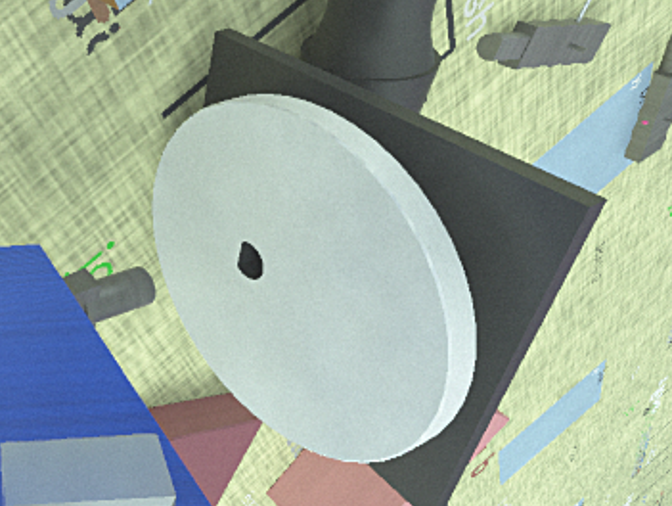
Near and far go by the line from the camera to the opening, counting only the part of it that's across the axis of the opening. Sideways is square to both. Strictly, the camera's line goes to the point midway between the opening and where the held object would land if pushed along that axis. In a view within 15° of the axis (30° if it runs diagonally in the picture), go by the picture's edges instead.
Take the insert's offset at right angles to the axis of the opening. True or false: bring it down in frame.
True

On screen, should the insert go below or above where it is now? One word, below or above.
below
